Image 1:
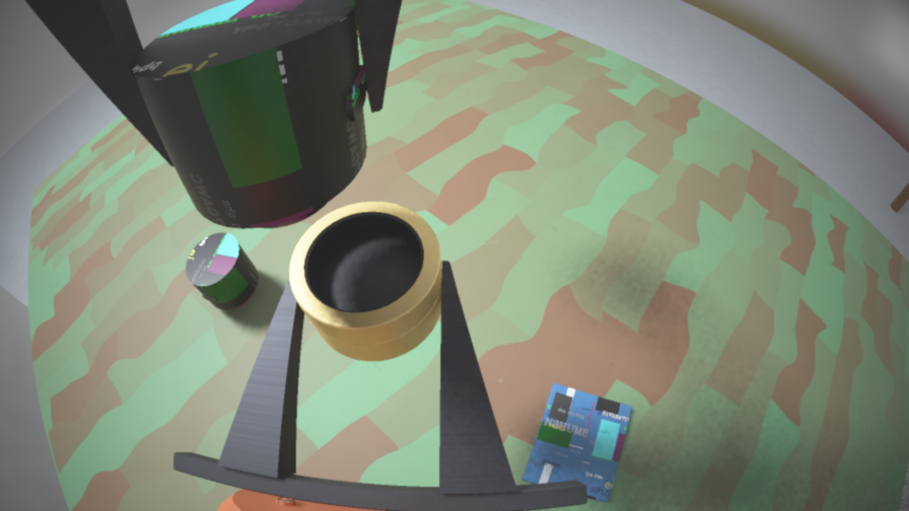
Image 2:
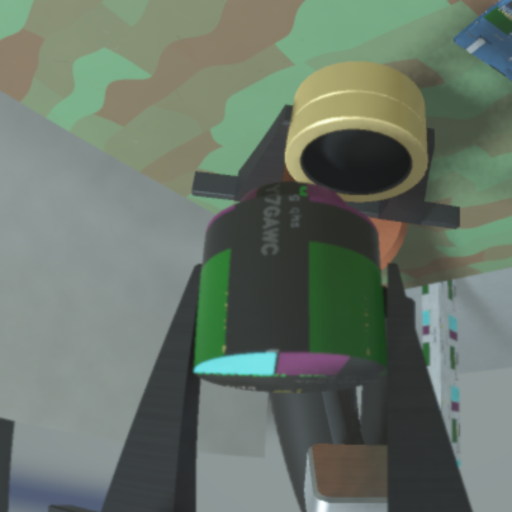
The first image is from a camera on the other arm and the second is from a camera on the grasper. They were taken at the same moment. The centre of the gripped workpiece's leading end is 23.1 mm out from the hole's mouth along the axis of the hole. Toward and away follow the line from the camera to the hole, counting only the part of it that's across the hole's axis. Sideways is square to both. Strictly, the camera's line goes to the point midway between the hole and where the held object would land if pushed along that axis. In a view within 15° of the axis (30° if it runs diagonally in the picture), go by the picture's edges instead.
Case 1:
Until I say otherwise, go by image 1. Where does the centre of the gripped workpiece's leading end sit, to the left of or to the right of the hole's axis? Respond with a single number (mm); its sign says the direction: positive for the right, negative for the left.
-12.8
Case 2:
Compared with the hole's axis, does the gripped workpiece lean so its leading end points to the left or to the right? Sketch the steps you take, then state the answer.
Leading end at (283,185)
30 mm back along its center line: (254,82)
If it were straight, that would be at (245,84)
The difference has a component of 10.0 px to the right
At about 4.69 px/mm, that's 10.0 / 4.69 = 2.1 mm
Its rear end leans asin(2.1 / 30) = 4° that way, so its leading end points to the left
Final answer: left
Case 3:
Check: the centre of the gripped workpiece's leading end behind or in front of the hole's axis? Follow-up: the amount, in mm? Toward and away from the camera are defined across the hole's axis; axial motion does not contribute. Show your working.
Image 1: leading end at (283,185), hole at (362,257)
Image 2: leading end at (292,212), hole at (356,165)
Let g be the gap along the axis, d the offset away from image 1's camera, and s the offset to the right in image 1
s ≈ -12.8 mm
In image 1 it looks 24.1 mm out along the axis: 0.61 g + 0.79 d + 0.08 s = 24.1
In image 2 it looks 13.3 mm out along the axis: 0.81 g - 0.56 d - 0.18 s = 13.3
Solving: g = 23.2 mm, d = 13.9 mm
Final answer: behind, 13.9 mm
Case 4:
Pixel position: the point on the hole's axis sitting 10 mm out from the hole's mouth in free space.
(355,235)
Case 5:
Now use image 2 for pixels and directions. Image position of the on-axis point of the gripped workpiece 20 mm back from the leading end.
(291,281)
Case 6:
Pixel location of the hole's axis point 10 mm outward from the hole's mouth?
(354,192)
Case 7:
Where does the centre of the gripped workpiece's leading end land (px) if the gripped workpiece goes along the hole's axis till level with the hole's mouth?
(301,144)
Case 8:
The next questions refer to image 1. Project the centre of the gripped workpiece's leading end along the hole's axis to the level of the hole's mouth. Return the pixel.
(308,240)
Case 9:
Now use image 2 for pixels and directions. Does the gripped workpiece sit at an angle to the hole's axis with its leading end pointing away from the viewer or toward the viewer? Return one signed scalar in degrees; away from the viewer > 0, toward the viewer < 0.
1
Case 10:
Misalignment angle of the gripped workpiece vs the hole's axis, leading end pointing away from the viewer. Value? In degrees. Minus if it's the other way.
1
